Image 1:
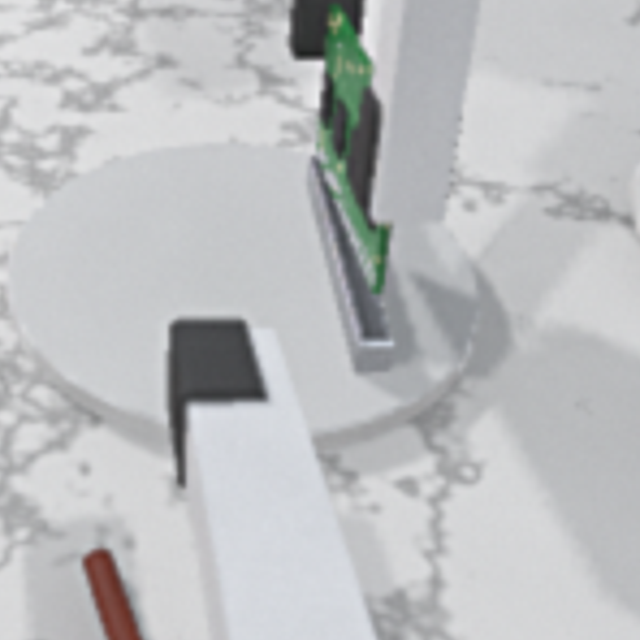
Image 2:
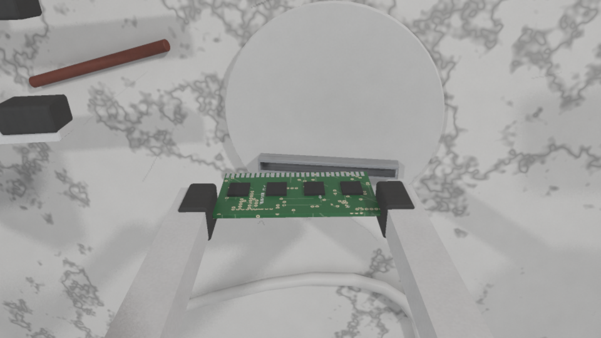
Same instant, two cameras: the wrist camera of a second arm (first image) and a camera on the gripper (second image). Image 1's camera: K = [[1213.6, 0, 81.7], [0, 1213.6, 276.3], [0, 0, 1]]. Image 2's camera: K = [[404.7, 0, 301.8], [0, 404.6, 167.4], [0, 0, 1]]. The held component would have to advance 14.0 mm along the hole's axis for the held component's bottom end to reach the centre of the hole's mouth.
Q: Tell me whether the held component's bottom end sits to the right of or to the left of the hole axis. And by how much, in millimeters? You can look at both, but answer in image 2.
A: left, 12 mm
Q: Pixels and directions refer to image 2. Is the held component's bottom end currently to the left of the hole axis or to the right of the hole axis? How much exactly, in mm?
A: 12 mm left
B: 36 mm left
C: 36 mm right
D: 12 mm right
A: A
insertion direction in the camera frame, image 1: [0.01, 0.78, 0.62]
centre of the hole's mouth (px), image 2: (326, 169)
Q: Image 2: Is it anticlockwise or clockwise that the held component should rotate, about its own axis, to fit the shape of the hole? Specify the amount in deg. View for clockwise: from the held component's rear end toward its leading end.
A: 0°
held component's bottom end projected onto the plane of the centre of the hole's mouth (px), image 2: (301, 159)
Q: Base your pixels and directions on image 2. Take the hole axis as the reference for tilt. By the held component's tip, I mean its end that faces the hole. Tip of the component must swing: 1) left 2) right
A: 2
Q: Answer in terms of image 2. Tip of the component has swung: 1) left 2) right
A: 1
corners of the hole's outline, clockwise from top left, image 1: (315, 158), (333, 158), (386, 339), (364, 339)
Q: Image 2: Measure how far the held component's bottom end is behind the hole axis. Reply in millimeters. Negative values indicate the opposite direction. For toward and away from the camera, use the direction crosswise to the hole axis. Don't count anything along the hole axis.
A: -2
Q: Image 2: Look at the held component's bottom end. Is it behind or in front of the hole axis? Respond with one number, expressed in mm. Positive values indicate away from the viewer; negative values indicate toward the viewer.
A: -2
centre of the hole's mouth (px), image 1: (347, 240)
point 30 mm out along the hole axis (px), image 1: (368, 108)
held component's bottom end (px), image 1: (345, 216)
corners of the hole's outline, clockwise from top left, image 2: (260, 162), (395, 169), (395, 177), (260, 169)
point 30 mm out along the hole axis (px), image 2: (320, 204)
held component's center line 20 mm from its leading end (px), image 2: (296, 199)
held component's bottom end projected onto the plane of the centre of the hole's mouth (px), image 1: (335, 275)
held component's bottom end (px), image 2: (296, 173)
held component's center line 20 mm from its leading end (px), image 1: (357, 114)
